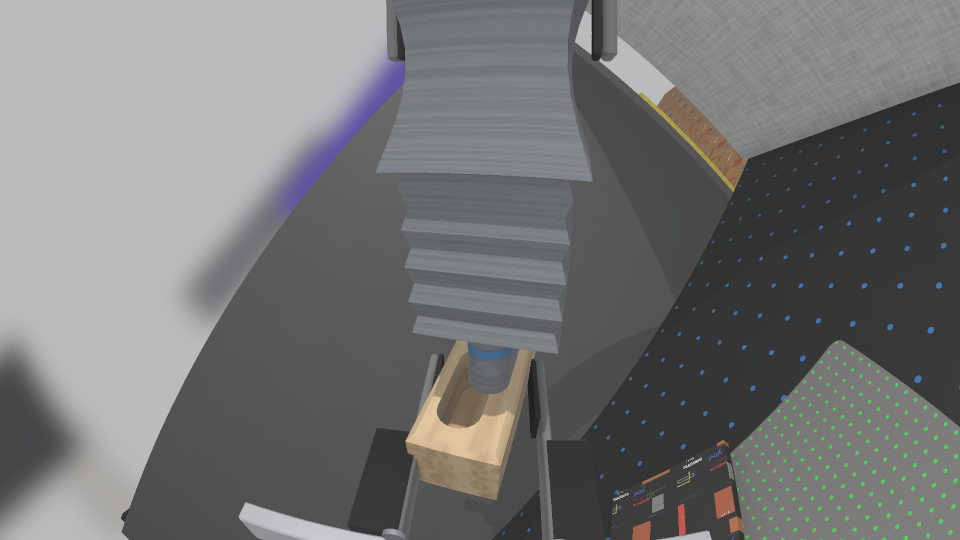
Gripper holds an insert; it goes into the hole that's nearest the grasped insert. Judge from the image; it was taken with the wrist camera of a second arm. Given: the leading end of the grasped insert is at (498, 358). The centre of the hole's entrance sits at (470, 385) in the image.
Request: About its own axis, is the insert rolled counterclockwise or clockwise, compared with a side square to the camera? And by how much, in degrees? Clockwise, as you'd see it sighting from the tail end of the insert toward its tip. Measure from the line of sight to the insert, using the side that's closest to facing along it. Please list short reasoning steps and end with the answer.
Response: Across its tip, its midline runs from (480, 355) to (516, 360)
Square to the camera, that would run from (480, 357) to (516, 358)
So it's rolled about 12° clockwise
So: Clockwise, 12 deg
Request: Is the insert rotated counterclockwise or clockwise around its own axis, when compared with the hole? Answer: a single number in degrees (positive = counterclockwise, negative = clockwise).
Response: +1
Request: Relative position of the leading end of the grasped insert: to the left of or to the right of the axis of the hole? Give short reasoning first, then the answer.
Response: Tip at (498, 358), hole at (470, 385)
Gap along the axis ≈ 11.7 mm
Pushed straight in, it lands at (496, 385)
Its miss has a component of 26.2 px right
Scale that way ≈ 3.25 px/mm
Offset = 26.2 / 3.25 = 8.1 mm
So: Right
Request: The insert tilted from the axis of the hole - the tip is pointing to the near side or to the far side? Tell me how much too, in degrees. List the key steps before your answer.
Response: If it were straight, the insert would be seen about 47° from end-on
It's seen about 51° from end-on
Its tail end leans 51 - 47 = 4° to the far side, so its tip points to the near side
So: Near side, 4 deg
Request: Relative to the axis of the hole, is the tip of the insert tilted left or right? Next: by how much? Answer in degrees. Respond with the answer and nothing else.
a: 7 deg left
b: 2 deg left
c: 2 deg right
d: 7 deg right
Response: c
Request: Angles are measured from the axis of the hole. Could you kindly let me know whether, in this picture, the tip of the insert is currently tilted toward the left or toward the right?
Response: The tip is tilted toward the right.
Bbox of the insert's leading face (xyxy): [471, 328, 521, 394]
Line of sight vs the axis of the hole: 43 deg
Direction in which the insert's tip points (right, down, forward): [0.01, 0.90, 0.44]
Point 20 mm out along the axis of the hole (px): (470, 336)
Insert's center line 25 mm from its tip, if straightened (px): (503, 285)
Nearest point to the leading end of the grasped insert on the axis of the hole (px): (470, 357)
